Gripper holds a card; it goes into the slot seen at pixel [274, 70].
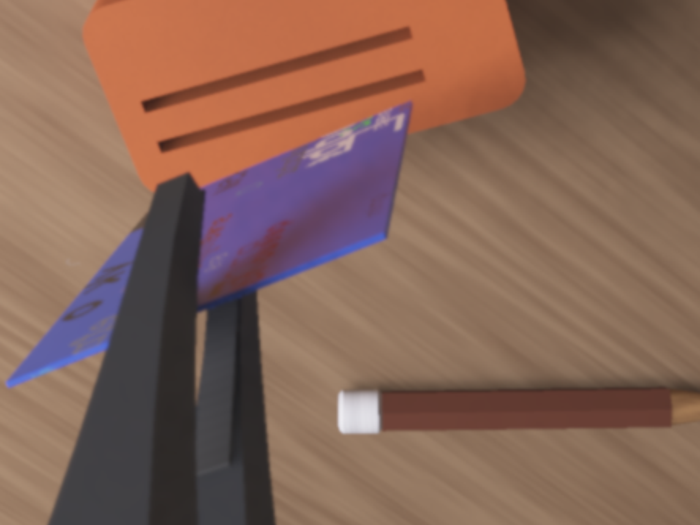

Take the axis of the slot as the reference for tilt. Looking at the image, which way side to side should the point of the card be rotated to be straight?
Left
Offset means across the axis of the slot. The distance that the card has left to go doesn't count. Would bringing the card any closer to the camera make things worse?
No
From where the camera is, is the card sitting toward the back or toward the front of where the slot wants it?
back
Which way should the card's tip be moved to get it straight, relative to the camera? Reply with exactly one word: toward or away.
toward
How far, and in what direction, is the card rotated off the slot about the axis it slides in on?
7.4 degrees counterclockwise
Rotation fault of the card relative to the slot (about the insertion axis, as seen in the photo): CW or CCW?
CCW
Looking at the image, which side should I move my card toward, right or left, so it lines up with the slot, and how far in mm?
Left, 3.3 mm
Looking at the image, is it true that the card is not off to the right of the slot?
No
